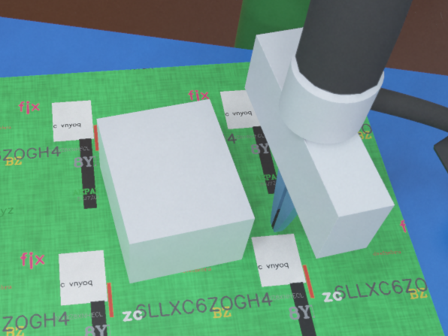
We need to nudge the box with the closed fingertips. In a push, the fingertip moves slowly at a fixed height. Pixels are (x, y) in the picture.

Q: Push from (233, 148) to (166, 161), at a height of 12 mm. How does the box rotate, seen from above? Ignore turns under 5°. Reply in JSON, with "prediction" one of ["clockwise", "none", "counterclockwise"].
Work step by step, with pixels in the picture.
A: In the picture, it goes mostly left.
The center of mass is at (170, 190). Projected to the push's height, it's at (168, 203).
The push's line passes above the center of mass.
Pushing left, above the center of mass, turns it counterclockwise.
Answer: {"prediction": "counterclockwise"}
